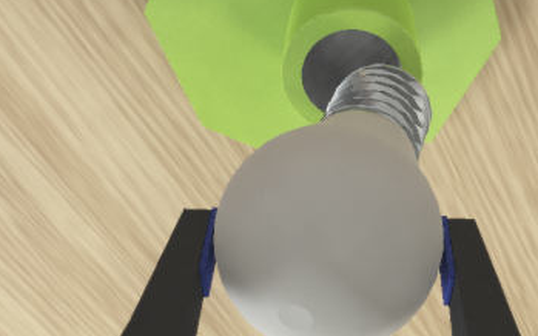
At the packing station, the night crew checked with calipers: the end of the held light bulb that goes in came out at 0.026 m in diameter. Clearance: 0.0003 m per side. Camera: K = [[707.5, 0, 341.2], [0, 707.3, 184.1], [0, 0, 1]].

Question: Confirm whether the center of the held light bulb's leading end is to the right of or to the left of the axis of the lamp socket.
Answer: Right

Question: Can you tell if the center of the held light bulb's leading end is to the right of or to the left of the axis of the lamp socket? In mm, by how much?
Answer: 8 mm right

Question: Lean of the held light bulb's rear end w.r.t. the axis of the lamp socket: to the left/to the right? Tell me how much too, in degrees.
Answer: 13.8 deg left

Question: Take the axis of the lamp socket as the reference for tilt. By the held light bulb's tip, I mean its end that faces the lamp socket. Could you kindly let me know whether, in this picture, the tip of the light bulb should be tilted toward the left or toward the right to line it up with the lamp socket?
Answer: The tip should be tilted toward the left.

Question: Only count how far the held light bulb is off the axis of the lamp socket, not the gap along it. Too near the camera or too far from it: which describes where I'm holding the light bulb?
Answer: Too far from it.

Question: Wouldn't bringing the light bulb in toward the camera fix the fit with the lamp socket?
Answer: Yes
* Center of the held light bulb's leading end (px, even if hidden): (383, 106)
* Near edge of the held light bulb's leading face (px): (382, 65)
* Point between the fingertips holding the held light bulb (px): (329, 225)
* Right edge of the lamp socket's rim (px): (402, 74)
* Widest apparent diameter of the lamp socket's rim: 101 px
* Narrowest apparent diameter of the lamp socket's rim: 90 px
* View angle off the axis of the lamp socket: 26.8 deg
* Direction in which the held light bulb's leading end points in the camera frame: [0.25, -0.56, 0.79]
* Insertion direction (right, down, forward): [0.01, -0.58, 0.81]
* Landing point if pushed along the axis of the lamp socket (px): (382, 95)
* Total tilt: 13.8 deg
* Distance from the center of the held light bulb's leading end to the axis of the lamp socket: 10 mm
